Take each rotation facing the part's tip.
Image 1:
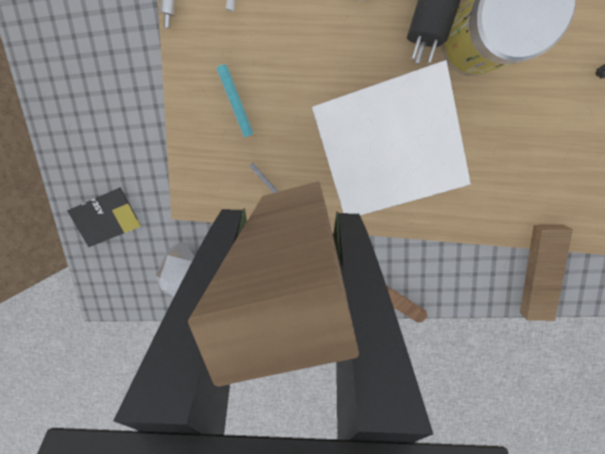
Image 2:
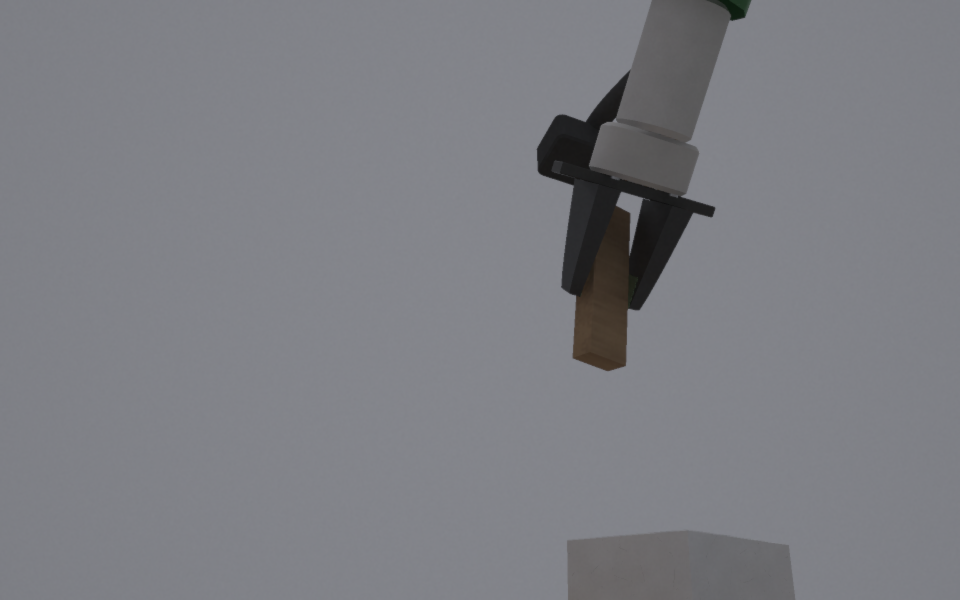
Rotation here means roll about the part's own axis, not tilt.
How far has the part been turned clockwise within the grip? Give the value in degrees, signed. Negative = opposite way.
16.7
